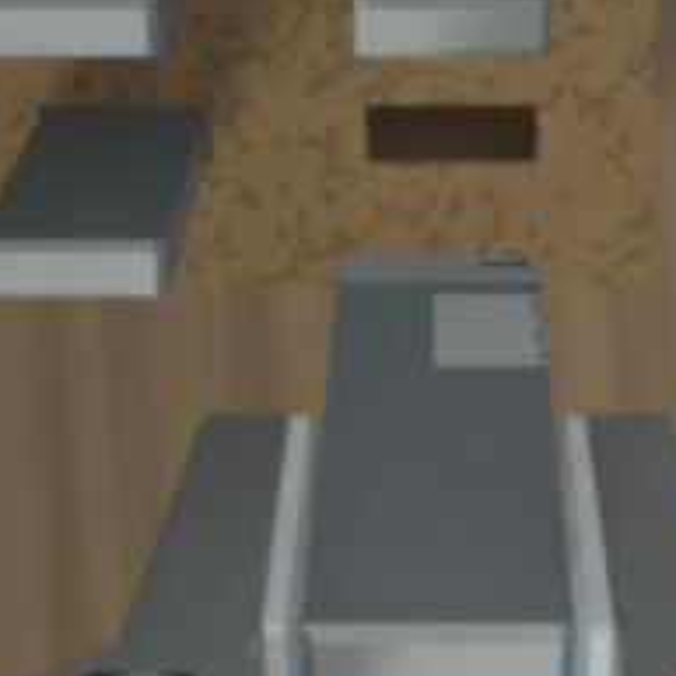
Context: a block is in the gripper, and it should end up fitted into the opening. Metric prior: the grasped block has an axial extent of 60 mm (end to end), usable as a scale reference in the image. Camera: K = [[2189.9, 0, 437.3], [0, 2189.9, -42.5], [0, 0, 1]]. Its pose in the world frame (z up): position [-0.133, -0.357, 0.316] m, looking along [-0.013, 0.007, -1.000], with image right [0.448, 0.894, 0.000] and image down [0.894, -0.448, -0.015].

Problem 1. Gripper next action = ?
Shift the block 1.4 mm right and 0.7 mm to the far side. Then slide it straight in.

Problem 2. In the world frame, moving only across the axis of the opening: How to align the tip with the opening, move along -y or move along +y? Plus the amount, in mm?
1.0 mm +y

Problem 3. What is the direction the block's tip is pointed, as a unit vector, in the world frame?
[-0.25, 0.13, -0.96]

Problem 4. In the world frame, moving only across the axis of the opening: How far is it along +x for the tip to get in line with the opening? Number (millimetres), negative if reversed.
1.2

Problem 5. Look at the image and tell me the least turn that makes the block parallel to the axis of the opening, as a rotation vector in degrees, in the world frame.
[0, 0, 0]
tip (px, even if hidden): (437, 276)
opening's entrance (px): (451, 133)
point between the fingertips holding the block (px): (437, 546)
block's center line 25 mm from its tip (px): (437, 407)
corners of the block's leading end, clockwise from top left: (351, 257), (524, 257), (523, 295), (351, 295)
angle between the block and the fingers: 0°
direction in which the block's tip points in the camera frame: [0.00, -0.27, 0.96]
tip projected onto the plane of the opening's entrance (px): (437, 127)
